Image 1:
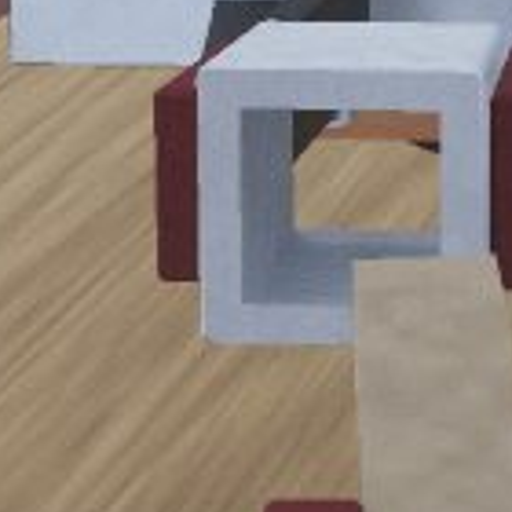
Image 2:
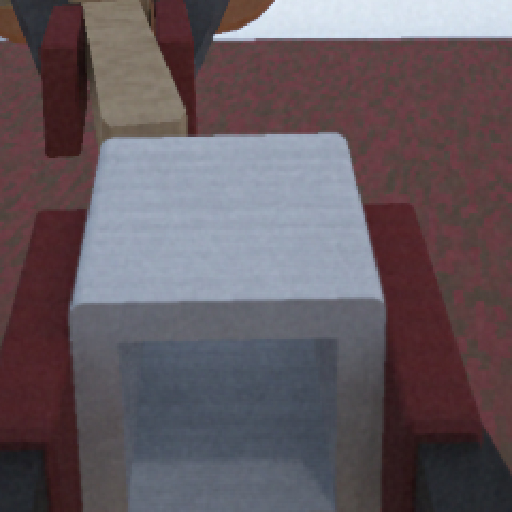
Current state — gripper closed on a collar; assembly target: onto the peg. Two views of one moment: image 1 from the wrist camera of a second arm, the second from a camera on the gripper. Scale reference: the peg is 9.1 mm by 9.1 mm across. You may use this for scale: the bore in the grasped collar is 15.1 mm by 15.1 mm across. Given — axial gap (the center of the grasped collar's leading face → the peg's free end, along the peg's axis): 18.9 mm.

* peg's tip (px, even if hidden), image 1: [424, 315]
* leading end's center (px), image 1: [339, 208]
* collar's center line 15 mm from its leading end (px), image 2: [228, 360]
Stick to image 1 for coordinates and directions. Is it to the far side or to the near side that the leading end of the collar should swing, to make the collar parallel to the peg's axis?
far side
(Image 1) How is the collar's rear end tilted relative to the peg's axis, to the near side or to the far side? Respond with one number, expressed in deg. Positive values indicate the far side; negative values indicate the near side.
11
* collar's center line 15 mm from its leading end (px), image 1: [368, 162]
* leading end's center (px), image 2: [225, 239]
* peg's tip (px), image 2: [146, 157]
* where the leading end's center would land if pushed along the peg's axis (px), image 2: [195, 163]
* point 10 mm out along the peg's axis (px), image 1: [416, 245]
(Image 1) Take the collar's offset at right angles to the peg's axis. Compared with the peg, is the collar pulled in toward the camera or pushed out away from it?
Pushed out
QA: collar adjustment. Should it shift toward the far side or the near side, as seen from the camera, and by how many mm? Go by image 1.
Near side, 0.9 mm
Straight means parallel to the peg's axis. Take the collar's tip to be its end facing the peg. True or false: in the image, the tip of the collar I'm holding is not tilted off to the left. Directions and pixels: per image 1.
False
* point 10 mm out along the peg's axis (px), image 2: [156, 194]
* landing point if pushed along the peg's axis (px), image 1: [342, 334]
